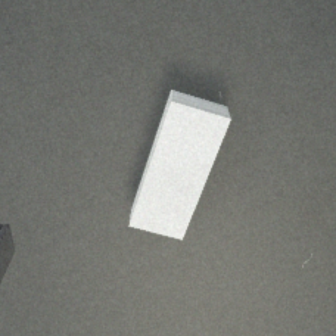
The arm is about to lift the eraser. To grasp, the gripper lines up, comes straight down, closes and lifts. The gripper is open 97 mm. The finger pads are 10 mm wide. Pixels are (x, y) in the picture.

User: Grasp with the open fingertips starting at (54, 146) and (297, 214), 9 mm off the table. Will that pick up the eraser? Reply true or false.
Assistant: true
